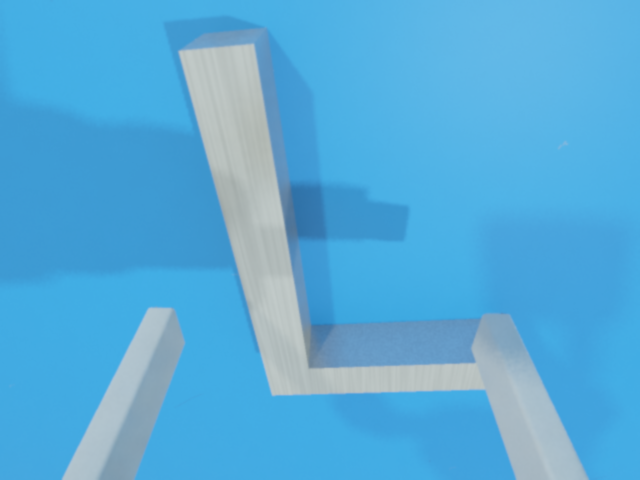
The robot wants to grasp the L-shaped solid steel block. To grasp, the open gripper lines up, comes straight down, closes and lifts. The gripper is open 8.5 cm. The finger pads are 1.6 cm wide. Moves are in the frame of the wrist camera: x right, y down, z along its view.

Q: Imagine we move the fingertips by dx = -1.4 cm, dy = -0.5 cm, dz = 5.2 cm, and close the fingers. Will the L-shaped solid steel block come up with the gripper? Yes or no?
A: Yes

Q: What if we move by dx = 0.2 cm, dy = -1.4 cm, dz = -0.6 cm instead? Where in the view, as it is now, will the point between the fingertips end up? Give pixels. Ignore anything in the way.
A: (334, 280)
